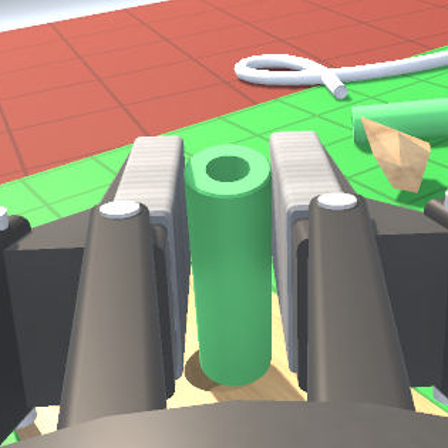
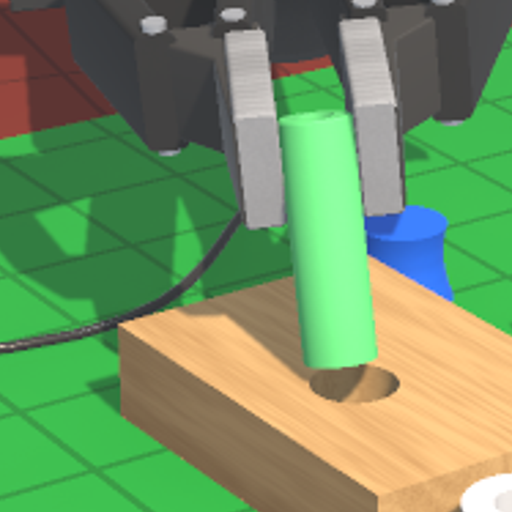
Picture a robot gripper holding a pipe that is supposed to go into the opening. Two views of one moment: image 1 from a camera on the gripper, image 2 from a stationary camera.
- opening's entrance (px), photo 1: (226, 364)
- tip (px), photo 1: (235, 357)
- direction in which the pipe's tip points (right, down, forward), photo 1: [0.00, 0.75, 0.66]
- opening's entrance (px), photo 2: (354, 383)
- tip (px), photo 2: (340, 359)
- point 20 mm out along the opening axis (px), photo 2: (354, 284)
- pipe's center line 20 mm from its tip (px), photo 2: (329, 253)
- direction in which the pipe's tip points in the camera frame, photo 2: [0.09, 0.97, 0.22]
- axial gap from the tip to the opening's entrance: 3.5 mm
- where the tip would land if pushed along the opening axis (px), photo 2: (340, 376)
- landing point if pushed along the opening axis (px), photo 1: (237, 372)
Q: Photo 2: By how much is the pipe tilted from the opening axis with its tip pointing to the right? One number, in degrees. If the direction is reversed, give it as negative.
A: 6
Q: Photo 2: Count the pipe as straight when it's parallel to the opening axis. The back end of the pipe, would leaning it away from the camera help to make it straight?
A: No
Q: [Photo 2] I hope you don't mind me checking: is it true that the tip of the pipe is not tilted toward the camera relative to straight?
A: No
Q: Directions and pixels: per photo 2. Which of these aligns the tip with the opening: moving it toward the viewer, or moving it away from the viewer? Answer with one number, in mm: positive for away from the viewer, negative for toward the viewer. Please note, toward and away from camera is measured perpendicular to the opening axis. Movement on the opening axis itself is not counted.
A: -2.7
